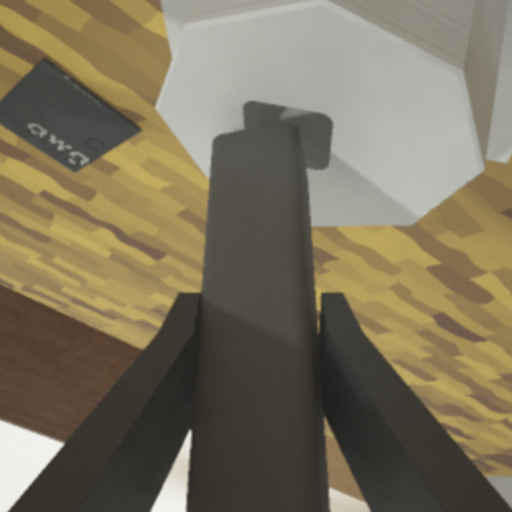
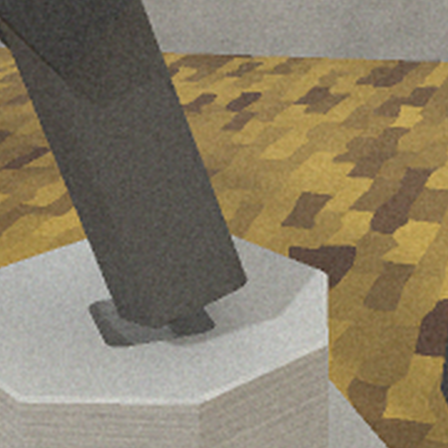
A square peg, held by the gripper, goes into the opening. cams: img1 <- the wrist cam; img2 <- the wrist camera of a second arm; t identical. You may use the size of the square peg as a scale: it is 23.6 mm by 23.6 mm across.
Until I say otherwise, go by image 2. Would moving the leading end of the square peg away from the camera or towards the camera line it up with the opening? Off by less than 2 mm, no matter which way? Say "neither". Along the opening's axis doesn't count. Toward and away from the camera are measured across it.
away
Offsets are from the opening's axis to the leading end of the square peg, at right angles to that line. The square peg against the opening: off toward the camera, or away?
toward the camera
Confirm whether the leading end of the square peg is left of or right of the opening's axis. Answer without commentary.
right
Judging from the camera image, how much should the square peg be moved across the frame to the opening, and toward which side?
7.3 mm toward the left
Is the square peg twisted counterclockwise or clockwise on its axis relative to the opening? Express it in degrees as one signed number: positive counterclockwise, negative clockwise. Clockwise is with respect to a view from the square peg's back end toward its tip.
+11.0
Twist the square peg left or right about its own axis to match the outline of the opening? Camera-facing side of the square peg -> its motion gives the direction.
left
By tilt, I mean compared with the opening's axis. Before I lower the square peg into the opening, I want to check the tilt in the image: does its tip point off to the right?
Yes
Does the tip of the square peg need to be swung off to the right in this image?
No.
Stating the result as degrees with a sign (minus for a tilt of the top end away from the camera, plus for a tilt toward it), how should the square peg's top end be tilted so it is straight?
+11.2°
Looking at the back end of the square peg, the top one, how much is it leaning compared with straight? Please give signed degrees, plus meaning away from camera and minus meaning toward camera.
+11.2°
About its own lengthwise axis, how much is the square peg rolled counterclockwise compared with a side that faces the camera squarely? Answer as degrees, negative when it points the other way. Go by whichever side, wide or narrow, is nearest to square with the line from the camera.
+19.5
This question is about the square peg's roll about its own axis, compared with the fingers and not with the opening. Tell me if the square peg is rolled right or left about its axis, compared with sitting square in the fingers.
right
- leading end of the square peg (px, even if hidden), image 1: (261, 162)
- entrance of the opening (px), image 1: (287, 137)
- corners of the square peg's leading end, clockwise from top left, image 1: (211, 135), (295, 122), (307, 186), (230, 198)
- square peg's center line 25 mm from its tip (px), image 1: (261, 226)
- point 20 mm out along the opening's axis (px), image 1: (269, 198)
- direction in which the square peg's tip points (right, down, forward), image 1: [0.00, -0.78, 0.63]
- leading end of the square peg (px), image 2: (183, 301)
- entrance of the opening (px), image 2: (150, 316)
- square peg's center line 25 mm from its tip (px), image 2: (140, 192)
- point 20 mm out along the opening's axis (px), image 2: (143, 231)
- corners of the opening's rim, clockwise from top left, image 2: (85, 303), (187, 285), (219, 330), (108, 350)
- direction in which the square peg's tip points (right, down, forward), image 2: [0.36, 0.91, 0.21]
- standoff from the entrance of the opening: 5.2 mm
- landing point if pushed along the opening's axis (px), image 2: (184, 323)
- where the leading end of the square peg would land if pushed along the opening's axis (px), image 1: (266, 147)
